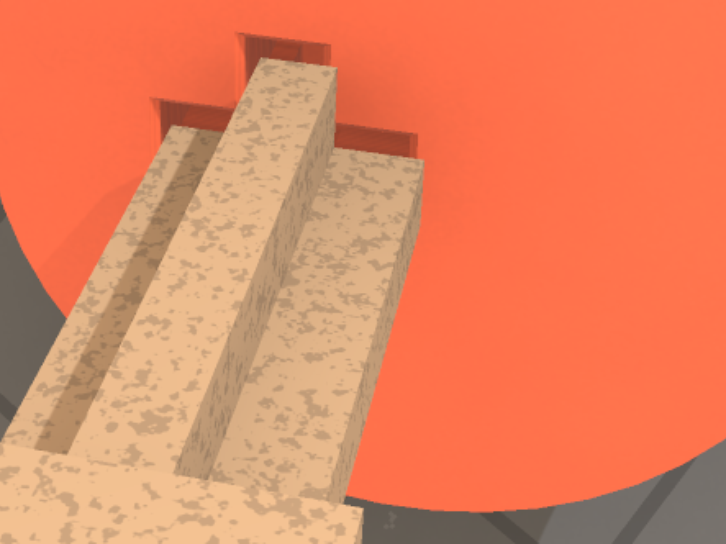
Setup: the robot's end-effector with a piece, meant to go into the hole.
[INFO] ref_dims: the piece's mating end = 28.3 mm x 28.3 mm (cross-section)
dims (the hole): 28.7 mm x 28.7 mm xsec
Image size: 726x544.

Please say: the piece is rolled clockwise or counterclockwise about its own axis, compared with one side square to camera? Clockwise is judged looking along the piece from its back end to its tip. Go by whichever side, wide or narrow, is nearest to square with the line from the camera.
counterclockwise
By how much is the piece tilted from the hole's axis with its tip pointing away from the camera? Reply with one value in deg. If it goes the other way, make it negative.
3
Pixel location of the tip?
(297,169)
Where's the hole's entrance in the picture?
(280,155)
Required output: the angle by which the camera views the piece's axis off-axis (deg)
33°
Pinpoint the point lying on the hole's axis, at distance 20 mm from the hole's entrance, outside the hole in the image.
(237,262)
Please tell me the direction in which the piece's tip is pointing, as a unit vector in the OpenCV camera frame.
[0.24, -0.40, 0.89]
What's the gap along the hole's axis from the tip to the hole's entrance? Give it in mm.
2 mm
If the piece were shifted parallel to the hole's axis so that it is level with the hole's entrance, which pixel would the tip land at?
(301,158)
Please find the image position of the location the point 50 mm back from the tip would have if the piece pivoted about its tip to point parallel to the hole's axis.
(176,486)
